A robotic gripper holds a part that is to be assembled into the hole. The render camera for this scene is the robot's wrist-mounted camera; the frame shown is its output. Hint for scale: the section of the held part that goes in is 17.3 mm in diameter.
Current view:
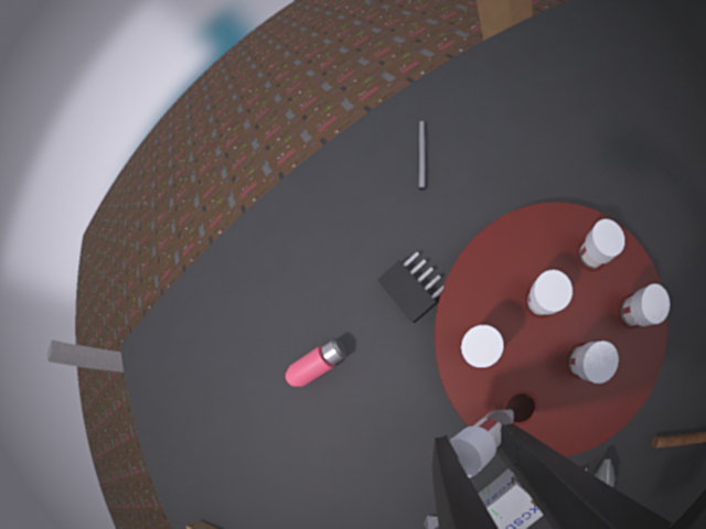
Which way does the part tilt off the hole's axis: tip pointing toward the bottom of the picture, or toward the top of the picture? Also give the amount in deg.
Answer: 11° up

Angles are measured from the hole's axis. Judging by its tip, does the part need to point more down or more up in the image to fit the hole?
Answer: down

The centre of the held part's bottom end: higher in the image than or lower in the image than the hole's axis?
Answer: Lower
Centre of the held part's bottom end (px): (509, 412)
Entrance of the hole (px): (520, 408)
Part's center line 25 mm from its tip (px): (490, 432)
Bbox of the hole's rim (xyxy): [506, 393, 535, 422]
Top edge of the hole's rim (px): (521, 393)
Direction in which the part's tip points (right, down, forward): [0.79, 0.02, 0.62]
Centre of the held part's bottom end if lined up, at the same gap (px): (521, 409)
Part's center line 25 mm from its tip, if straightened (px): (514, 423)
